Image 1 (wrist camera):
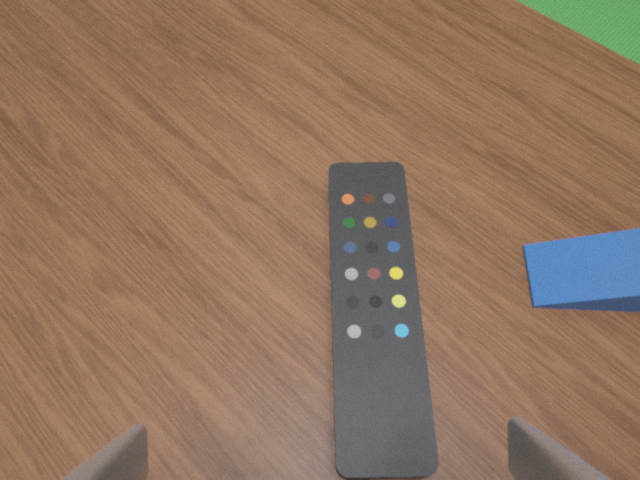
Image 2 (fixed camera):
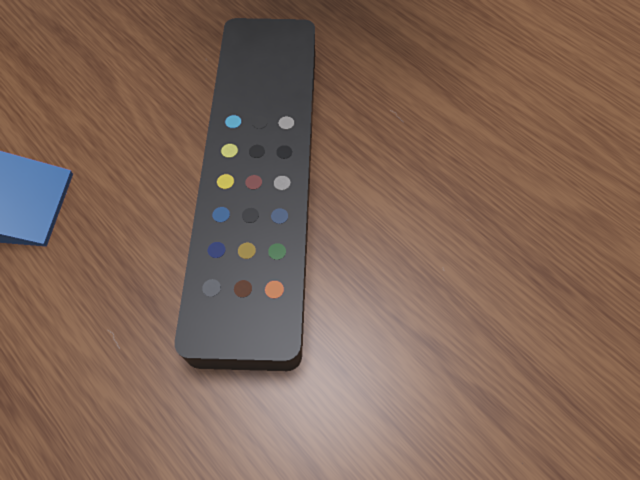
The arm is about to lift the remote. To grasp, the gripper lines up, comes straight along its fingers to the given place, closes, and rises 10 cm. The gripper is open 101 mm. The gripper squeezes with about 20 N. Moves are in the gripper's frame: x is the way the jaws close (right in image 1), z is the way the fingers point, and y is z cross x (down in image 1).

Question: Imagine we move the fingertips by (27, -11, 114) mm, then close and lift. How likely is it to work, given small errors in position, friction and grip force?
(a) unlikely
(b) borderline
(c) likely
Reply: b

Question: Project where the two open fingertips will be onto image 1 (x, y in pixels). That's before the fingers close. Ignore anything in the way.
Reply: (278, 328) and (476, 324)

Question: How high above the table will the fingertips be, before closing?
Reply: 18 mm

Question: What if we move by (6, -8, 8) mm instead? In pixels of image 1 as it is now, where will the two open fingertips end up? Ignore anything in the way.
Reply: (176, 410) and (516, 404)
